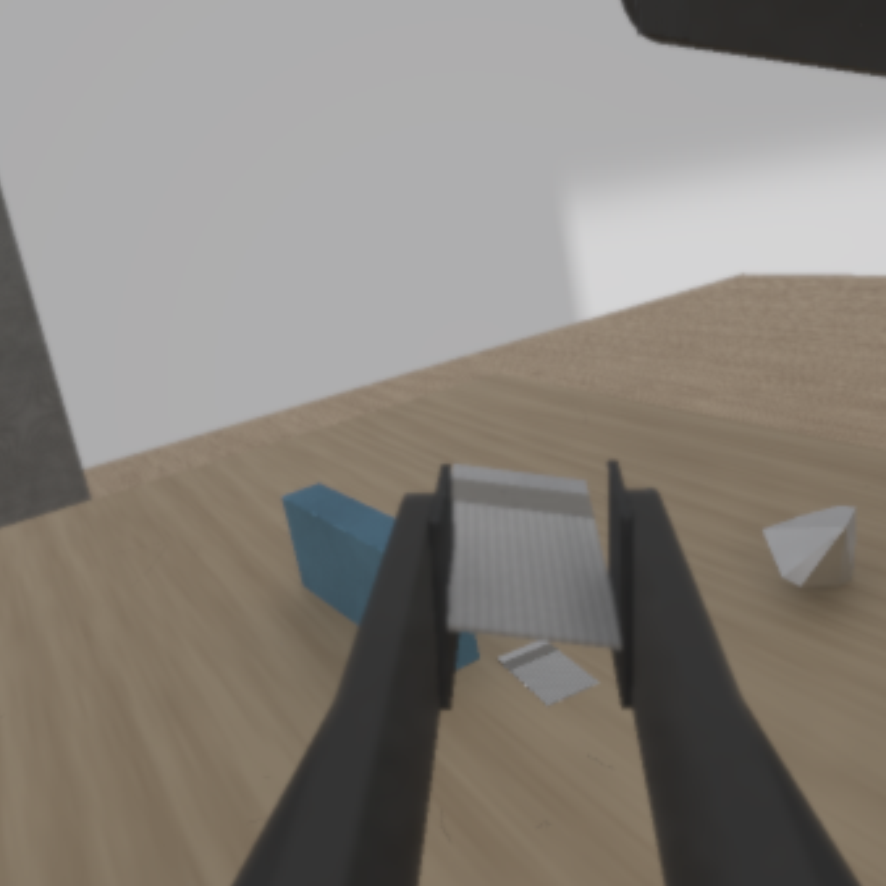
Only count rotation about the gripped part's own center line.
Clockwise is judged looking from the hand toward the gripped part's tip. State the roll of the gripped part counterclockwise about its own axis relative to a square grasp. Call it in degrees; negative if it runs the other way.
-11
